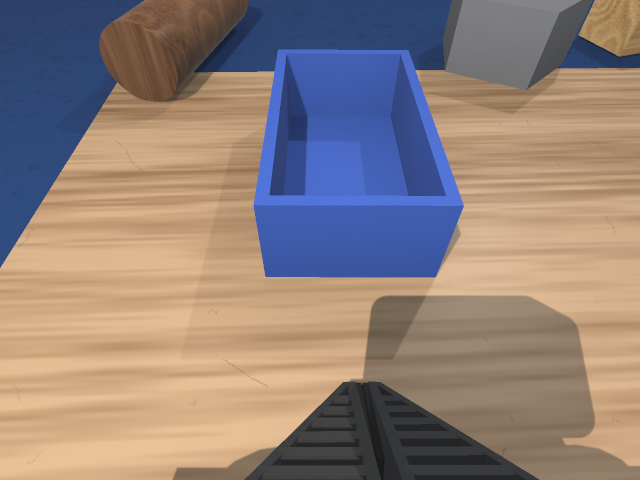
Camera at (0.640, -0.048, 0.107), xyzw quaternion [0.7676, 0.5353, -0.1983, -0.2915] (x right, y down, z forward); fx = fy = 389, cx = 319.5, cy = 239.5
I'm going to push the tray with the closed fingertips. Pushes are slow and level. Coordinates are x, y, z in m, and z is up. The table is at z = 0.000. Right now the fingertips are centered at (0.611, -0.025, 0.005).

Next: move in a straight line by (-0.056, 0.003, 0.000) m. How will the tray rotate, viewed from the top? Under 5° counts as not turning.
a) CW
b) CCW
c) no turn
a

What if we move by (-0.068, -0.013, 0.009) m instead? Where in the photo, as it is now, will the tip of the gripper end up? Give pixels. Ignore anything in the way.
(245, 209)
